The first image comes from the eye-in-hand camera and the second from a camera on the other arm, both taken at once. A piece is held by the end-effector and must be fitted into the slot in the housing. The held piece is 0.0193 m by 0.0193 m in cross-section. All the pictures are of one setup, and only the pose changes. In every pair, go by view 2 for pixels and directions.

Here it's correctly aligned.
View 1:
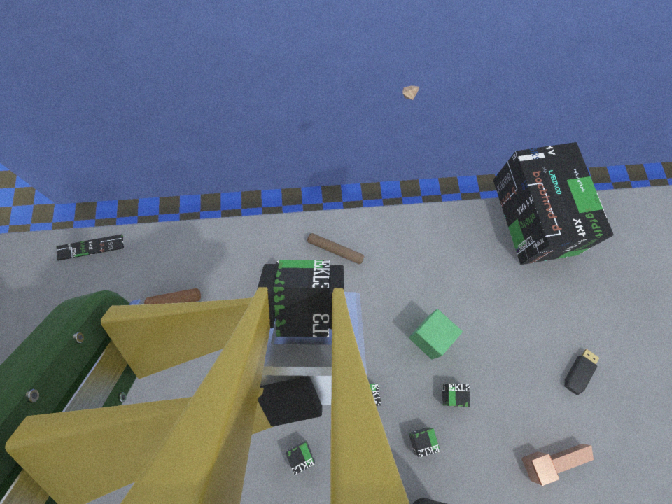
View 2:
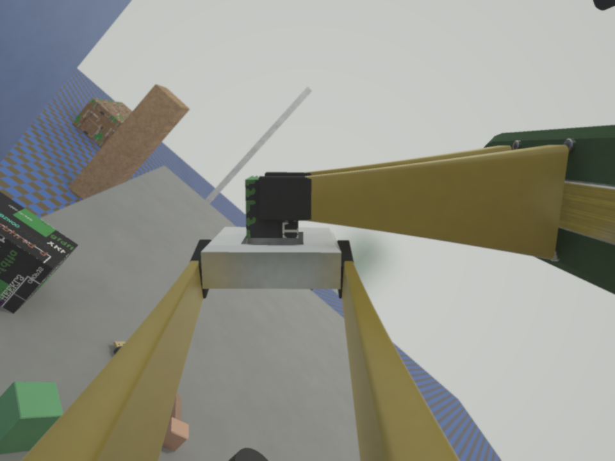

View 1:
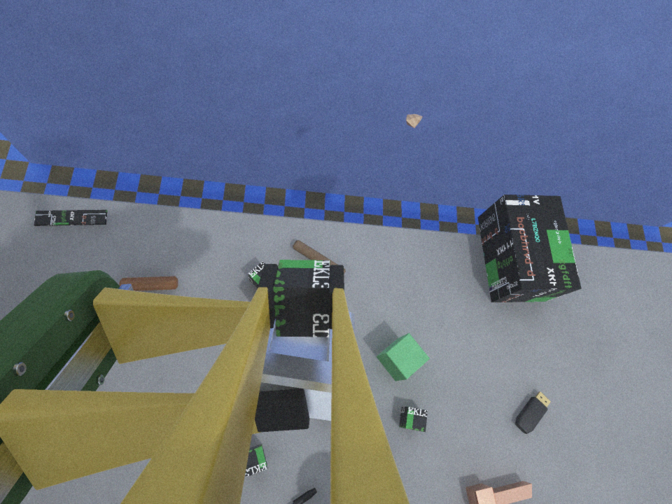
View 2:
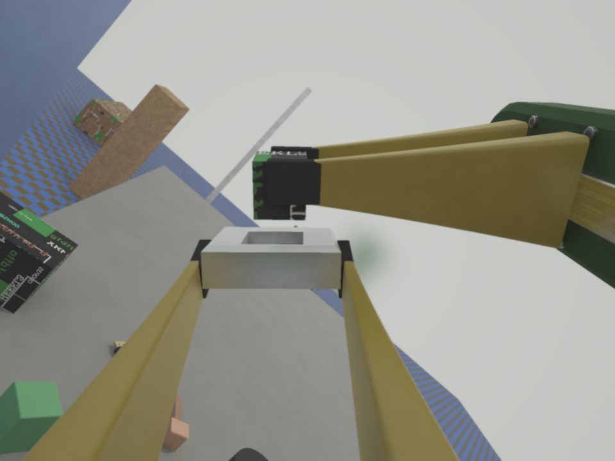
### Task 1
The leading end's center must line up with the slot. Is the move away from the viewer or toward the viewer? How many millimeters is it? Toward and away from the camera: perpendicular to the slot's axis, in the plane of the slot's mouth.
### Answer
Away, 0.4 mm
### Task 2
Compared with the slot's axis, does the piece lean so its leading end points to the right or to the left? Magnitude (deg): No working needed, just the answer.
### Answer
Left, 0.3°
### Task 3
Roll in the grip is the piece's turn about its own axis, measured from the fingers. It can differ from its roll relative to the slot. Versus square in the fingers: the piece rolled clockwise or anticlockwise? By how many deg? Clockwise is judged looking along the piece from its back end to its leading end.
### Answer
0.0°
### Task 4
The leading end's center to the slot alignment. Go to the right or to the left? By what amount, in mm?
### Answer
Left, 2.7 mm
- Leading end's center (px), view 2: (280, 211)
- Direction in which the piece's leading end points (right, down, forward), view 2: [-0.03, 0.93, 0.37]

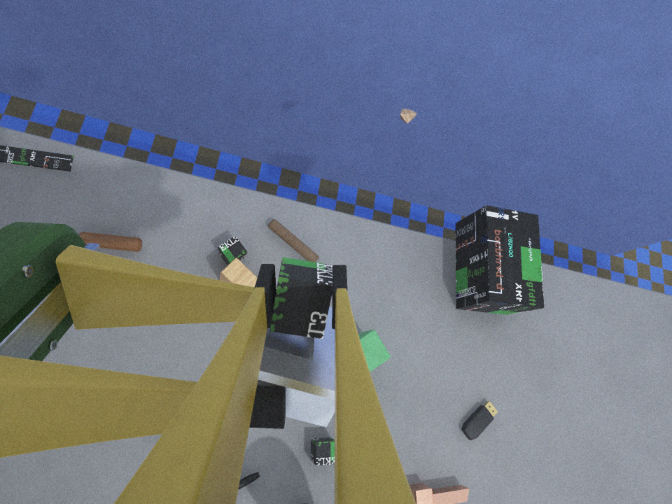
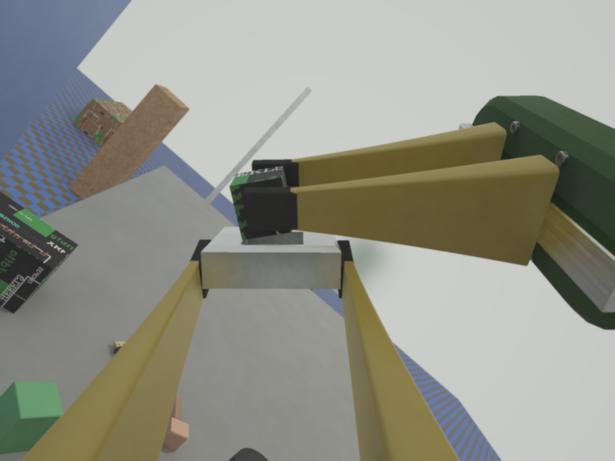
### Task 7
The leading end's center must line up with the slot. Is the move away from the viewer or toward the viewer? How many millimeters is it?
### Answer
Toward, 3.6 mm
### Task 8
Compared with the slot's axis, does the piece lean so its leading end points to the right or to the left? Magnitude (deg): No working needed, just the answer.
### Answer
Right, 10.4°
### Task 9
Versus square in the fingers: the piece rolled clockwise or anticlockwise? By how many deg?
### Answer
Anticlockwise, 2.3°
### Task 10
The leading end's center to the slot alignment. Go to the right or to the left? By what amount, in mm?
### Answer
Right, 2.1 mm
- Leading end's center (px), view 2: (268, 227)
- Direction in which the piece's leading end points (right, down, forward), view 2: [0.16, 0.92, 0.36]
